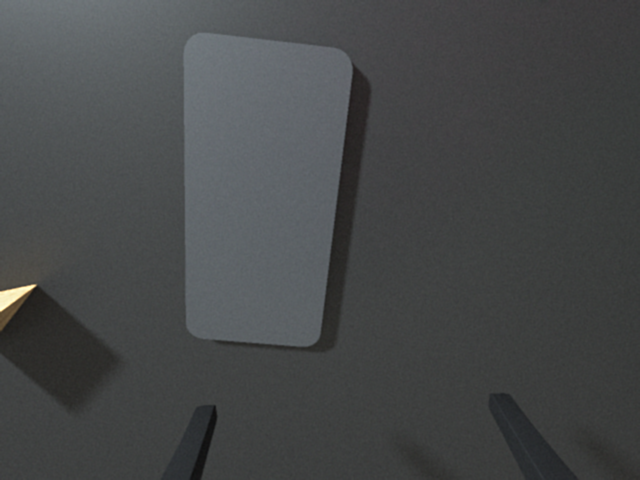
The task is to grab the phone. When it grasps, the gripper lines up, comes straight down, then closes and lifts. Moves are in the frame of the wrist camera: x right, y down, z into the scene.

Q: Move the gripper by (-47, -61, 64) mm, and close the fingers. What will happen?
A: It's held firmly, and lifts cleanly.
